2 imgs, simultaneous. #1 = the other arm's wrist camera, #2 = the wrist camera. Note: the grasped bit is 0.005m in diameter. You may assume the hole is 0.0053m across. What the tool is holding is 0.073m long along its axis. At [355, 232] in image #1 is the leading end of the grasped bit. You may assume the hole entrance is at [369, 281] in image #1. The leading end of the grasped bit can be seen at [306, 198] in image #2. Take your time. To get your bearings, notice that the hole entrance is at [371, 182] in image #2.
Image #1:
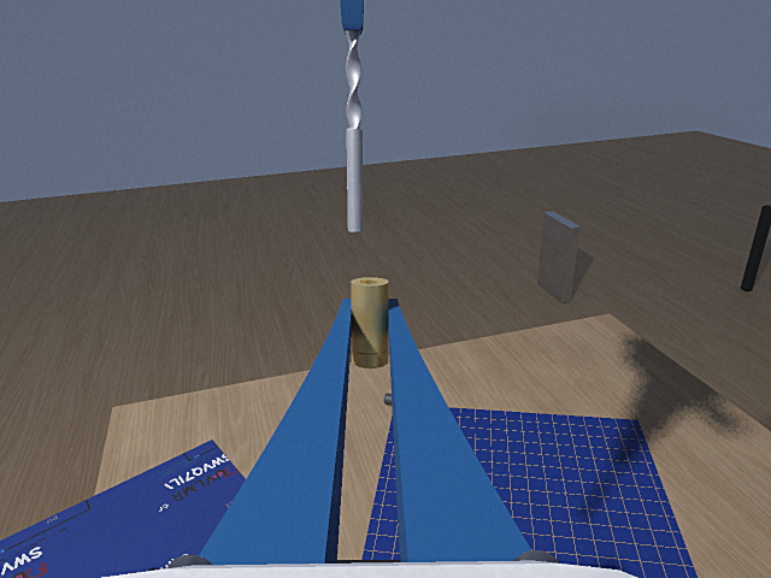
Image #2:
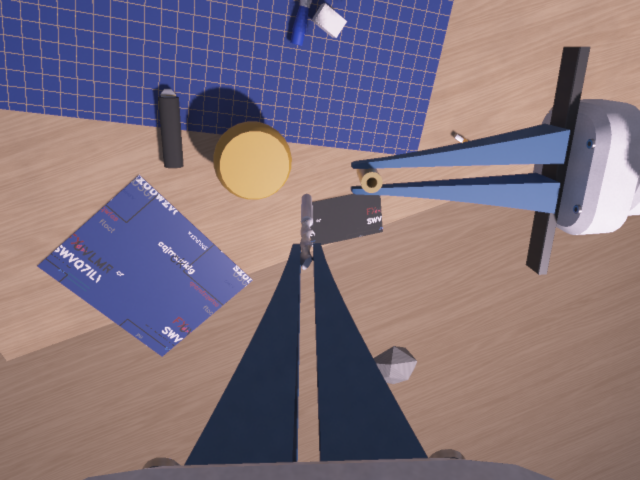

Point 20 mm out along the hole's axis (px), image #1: [369, 209]
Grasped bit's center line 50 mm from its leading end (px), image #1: [353, 71]
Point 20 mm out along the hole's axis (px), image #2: [377, 194]
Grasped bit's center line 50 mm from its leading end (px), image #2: [306, 237]
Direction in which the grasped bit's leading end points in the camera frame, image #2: [-0.03, -0.38, 0.93]
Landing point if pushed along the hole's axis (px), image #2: [306, 192]
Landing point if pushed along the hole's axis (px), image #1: [355, 259]

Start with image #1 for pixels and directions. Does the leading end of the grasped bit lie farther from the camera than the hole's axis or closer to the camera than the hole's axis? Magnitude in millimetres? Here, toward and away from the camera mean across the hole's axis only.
Farther, 32.3 mm

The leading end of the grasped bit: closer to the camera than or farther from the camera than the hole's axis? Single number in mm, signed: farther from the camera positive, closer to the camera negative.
32.3

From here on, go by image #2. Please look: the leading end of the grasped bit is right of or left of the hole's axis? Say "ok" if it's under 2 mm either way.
Left
